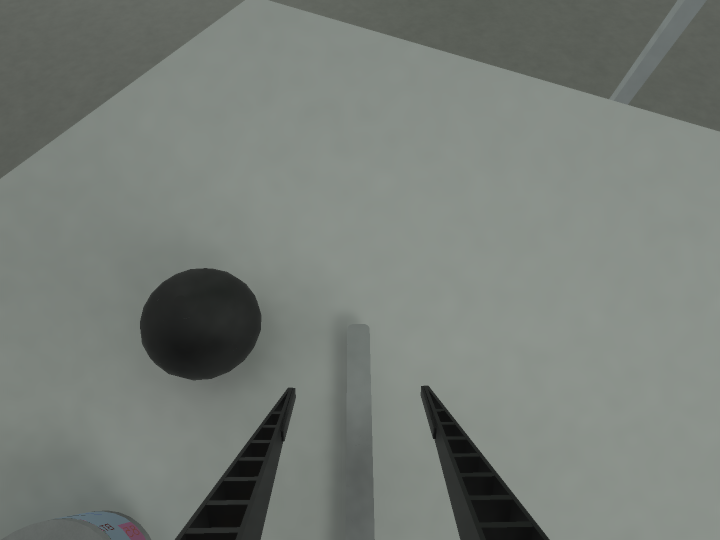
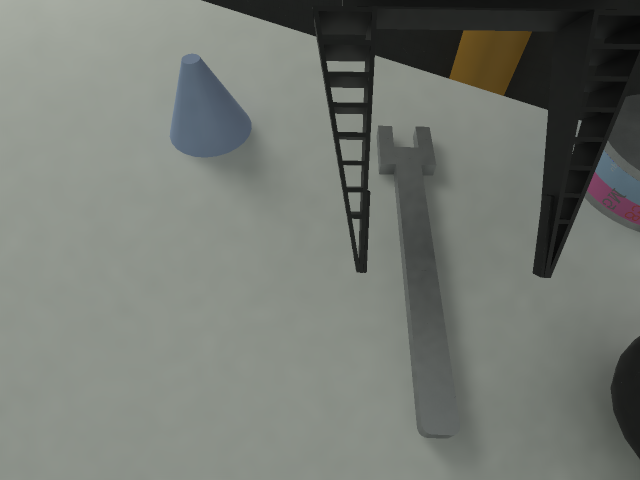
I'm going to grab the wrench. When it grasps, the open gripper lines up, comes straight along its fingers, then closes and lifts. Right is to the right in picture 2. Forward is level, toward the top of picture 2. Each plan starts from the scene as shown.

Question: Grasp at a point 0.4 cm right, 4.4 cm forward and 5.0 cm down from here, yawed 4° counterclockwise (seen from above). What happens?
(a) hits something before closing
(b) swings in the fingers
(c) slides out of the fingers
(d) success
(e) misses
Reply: a

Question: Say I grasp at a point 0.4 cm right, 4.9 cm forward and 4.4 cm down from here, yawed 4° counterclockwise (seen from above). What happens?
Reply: It's held firmly, and lifts cleanly.

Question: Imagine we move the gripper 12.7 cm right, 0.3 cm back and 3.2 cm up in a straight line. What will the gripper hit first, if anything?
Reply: Nothing

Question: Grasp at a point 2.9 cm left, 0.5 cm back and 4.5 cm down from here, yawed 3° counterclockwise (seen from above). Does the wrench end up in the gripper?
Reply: No.

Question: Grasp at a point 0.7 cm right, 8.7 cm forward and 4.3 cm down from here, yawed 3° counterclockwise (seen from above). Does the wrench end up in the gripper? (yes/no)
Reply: yes

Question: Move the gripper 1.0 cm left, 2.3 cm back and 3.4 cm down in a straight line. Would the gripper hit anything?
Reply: No.

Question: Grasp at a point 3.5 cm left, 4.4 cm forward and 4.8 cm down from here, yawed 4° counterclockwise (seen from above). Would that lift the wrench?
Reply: No.

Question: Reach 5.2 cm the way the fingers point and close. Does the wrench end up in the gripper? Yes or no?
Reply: No

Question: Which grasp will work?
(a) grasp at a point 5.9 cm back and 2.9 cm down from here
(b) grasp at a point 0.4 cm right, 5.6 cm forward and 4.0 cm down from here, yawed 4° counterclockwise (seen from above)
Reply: (b)
